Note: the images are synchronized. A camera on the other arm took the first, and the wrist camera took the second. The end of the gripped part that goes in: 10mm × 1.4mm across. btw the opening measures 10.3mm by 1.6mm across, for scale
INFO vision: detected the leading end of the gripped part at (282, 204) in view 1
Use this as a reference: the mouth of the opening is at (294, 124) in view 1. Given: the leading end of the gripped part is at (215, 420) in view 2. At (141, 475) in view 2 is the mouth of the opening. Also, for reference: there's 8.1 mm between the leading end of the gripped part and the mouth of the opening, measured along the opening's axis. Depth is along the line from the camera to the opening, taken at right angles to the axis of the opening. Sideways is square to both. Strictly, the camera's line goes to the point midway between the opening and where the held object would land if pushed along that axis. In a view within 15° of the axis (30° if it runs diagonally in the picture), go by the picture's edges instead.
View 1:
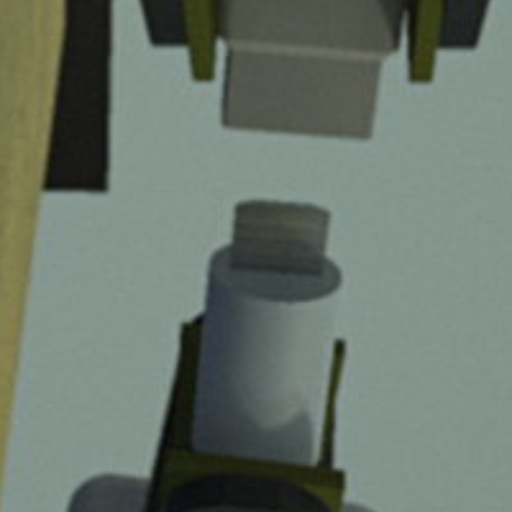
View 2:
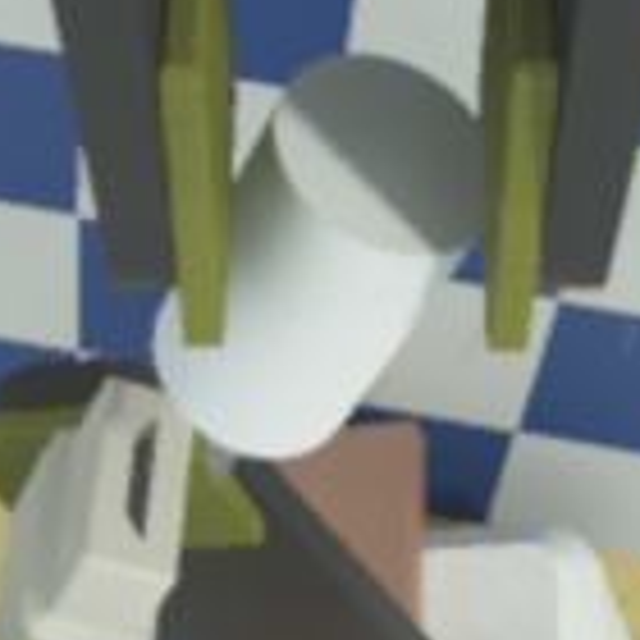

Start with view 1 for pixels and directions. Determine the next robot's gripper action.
Move the gripped part 2.7 mm farther from the camera. Then slide it straight in.
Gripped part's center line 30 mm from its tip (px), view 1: (255, 443)
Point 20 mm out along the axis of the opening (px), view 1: (275, 291)
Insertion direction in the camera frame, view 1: [0.07, -0.94, -0.32]
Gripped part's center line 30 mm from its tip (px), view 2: (387, 153)
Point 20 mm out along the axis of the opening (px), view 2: (235, 322)
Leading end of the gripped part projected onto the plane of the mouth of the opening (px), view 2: (177, 478)
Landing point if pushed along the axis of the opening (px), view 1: (290, 133)
